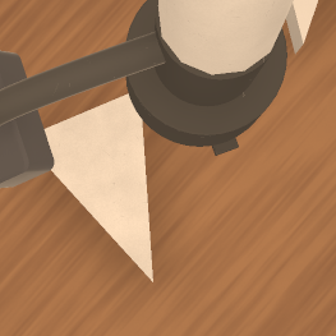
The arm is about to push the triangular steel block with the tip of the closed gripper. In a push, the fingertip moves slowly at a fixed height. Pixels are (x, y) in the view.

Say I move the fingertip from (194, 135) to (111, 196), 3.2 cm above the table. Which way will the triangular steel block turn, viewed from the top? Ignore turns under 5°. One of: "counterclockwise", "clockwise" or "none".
clockwise
